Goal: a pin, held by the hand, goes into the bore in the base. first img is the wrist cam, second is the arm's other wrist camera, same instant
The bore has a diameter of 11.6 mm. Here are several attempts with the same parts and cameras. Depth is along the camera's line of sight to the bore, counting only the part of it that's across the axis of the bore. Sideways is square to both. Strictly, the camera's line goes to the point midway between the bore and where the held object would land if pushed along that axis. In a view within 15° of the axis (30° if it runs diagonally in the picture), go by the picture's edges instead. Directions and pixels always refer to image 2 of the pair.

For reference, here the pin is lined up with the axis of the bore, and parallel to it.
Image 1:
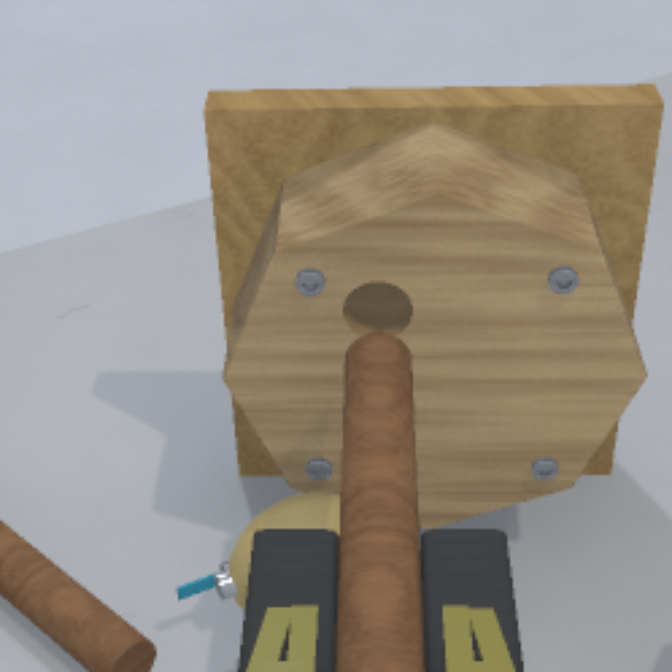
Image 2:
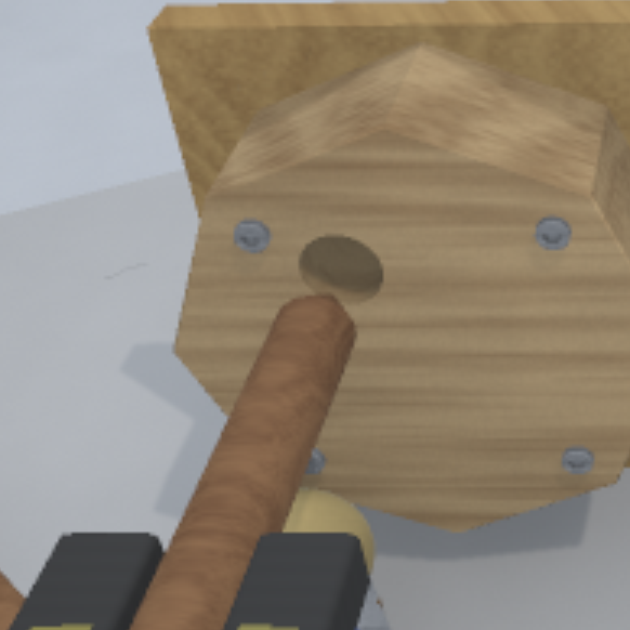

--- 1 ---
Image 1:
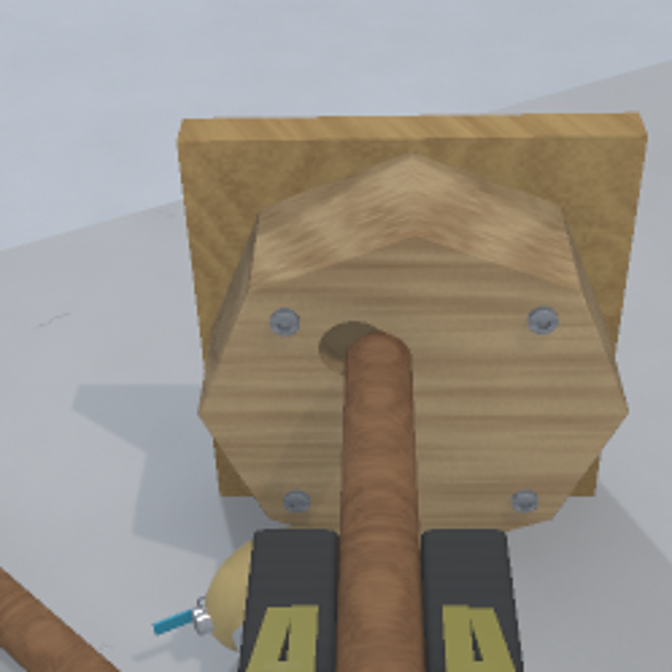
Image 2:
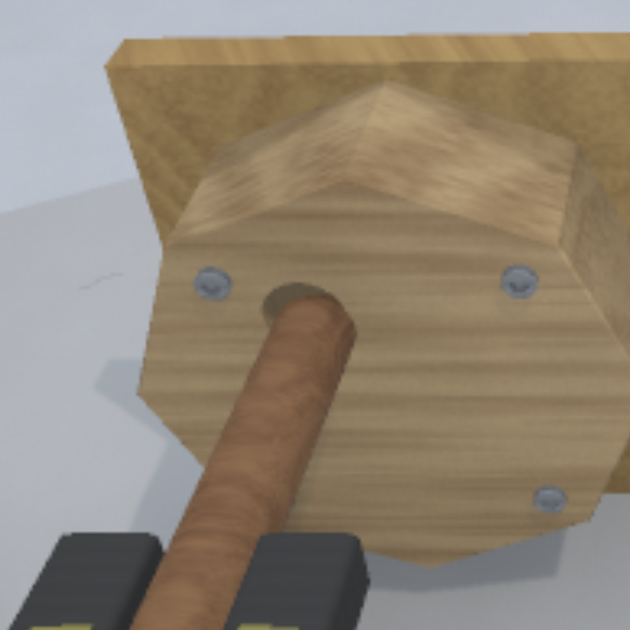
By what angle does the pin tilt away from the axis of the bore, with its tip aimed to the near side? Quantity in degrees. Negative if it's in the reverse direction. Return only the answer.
-2.0
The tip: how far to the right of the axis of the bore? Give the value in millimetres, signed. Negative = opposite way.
2.0
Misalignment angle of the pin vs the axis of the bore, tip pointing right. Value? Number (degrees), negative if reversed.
1.0
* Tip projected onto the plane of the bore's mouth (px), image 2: [329, 298]

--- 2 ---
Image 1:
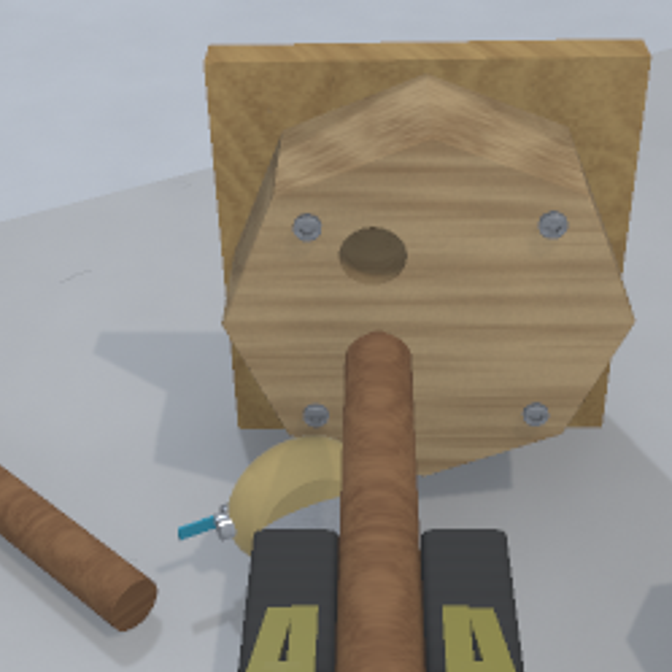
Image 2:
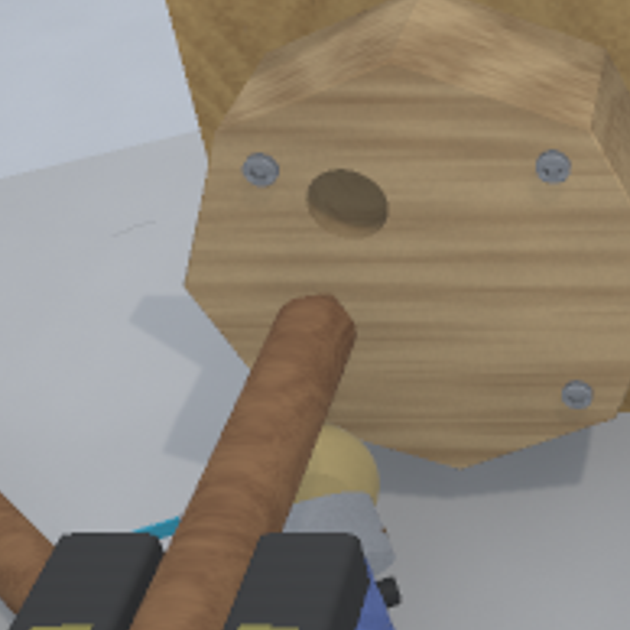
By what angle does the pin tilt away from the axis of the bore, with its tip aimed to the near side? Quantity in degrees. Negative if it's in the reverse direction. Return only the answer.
0.0
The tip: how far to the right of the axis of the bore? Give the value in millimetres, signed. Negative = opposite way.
2.8
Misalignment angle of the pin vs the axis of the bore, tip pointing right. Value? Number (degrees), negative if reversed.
0.0
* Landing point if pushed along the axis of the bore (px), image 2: [357, 230]
